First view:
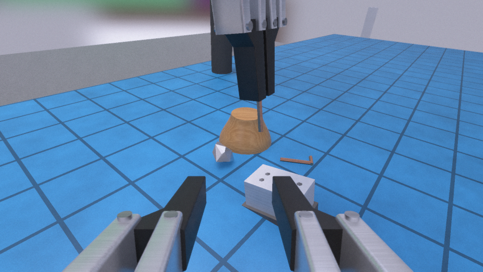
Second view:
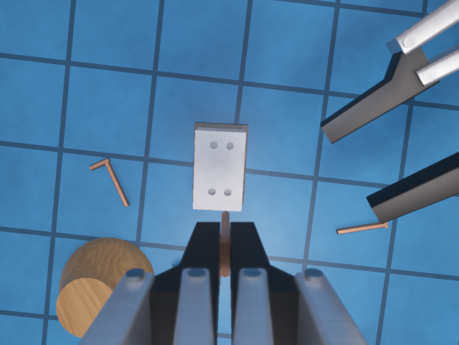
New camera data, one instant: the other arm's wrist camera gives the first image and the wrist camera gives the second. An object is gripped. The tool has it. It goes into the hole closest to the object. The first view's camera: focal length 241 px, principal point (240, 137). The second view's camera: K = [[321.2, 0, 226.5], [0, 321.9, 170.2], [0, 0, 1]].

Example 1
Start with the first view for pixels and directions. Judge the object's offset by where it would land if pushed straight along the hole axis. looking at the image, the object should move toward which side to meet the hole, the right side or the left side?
the left side
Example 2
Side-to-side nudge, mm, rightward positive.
-1 mm
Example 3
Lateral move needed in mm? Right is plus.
-1 mm
